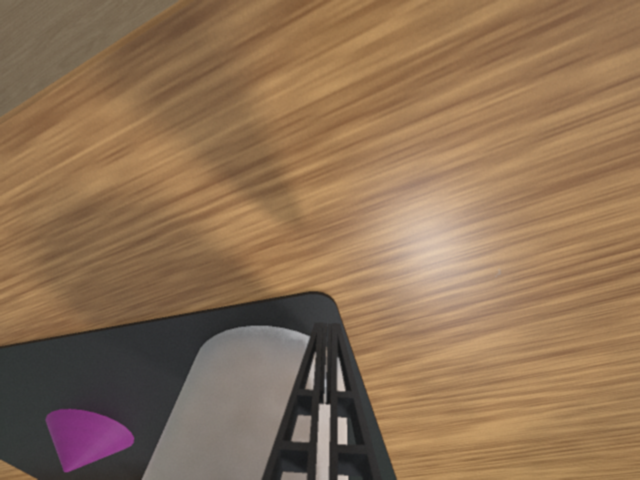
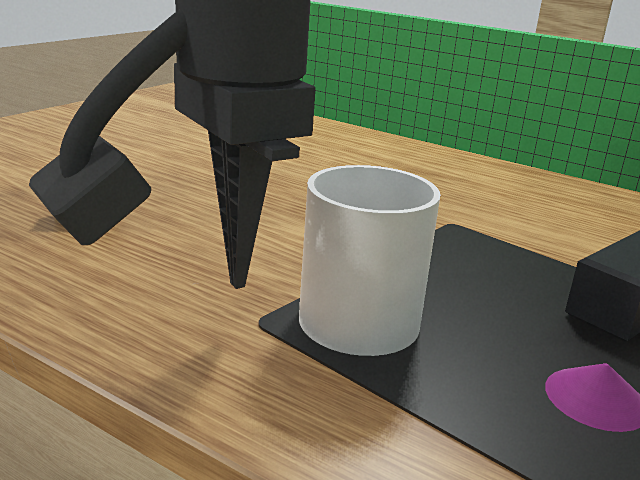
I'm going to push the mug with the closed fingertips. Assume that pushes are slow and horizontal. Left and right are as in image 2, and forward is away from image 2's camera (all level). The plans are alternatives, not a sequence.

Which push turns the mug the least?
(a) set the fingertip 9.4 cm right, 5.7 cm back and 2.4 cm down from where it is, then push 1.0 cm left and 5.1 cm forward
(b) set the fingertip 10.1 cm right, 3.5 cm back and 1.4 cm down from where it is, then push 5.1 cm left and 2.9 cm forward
(a)

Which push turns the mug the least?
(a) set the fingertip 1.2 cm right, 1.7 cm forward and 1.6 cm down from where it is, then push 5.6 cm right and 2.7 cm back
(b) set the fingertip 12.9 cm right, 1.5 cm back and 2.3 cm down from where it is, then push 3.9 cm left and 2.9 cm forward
(b)

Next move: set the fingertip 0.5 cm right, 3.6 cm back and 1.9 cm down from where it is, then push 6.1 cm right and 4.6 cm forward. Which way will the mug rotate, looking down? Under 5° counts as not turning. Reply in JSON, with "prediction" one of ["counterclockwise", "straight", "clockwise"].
{"prediction": "straight"}

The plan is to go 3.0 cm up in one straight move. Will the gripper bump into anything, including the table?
No.

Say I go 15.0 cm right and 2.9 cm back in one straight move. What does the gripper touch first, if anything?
The mug

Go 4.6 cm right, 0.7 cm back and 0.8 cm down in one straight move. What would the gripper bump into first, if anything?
The mug

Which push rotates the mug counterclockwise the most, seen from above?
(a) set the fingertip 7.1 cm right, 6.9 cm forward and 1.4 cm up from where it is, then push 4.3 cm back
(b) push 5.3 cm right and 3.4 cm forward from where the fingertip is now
(a)
